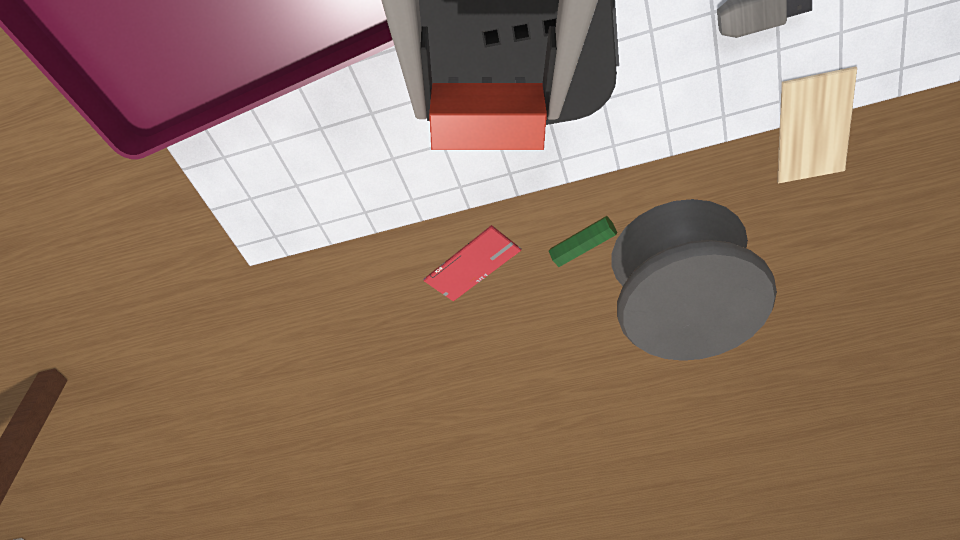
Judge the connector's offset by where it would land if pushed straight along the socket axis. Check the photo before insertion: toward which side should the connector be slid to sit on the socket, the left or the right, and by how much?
The right, 9.7 mm
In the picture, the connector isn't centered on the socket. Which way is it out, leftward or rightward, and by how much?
Leftward, 9.7 mm
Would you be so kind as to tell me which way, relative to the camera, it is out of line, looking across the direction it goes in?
Away from the camera
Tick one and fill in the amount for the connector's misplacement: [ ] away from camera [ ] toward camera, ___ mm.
Away from camera, 1.2 mm
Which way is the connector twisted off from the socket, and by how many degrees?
Clockwise, 11°
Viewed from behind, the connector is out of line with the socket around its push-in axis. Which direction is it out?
Clockwise
